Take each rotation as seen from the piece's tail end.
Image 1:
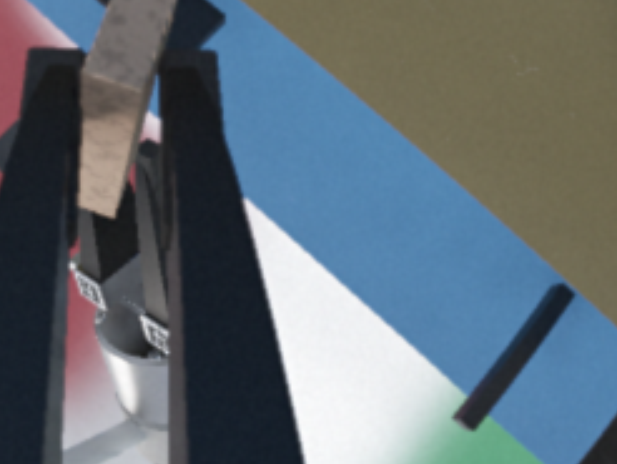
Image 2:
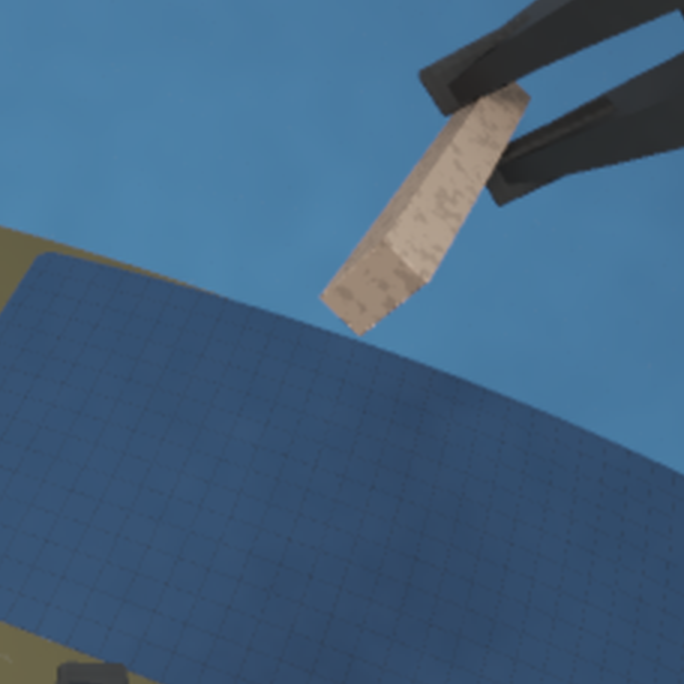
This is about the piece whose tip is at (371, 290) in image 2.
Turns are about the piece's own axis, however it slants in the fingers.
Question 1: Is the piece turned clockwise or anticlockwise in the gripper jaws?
clockwise

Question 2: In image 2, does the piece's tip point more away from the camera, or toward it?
toward

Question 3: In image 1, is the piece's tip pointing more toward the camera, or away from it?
away
